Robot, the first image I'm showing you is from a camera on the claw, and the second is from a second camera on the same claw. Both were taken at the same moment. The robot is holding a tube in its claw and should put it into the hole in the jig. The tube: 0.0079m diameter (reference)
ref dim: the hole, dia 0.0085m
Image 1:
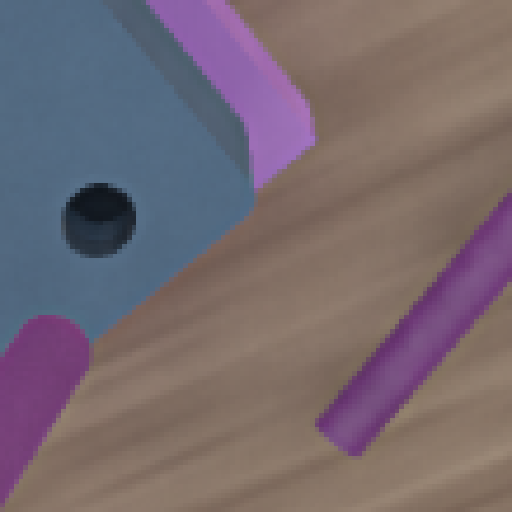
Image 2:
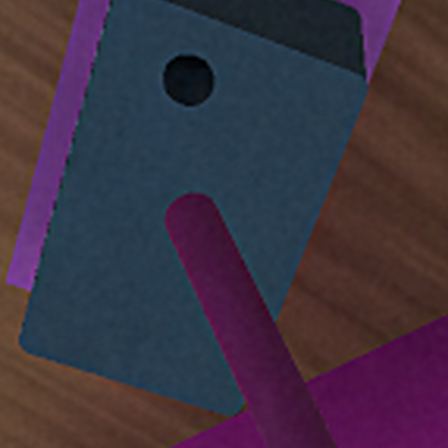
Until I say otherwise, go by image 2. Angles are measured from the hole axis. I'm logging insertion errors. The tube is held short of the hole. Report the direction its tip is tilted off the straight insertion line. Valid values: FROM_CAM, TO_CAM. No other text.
TO_CAM

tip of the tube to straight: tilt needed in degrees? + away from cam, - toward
+5°

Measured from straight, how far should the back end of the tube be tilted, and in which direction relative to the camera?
5°, toward the camera

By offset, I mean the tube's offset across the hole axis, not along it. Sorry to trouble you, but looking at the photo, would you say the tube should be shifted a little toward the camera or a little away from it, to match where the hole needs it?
toward

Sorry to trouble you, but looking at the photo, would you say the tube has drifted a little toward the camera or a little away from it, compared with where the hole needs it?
away

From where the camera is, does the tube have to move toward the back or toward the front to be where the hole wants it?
front

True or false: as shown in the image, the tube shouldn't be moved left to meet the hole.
False

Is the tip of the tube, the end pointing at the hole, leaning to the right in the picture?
No

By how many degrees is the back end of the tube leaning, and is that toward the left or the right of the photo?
19°, toward the right.
